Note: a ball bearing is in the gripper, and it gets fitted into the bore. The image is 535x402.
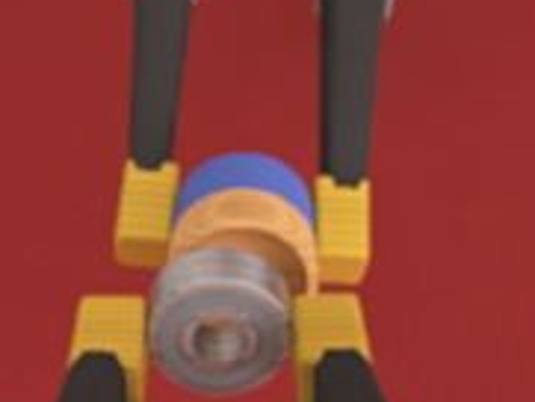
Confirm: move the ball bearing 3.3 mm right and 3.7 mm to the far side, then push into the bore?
No. Swing the ball bearing's back end 2 degrees left, pivoting on its leading end. Then make that move, and guide it straight in.
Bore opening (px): [241, 283]
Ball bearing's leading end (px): [219, 305]
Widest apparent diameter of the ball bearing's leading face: 141 px
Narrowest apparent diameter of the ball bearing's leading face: 113 px
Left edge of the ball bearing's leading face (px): [148, 303]
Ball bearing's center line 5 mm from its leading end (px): [219, 324]
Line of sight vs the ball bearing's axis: 34 degrees
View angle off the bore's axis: 33 degrees
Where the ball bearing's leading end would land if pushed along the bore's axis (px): [221, 263]
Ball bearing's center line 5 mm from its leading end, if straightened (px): [217, 324]
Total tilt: 2 degrees
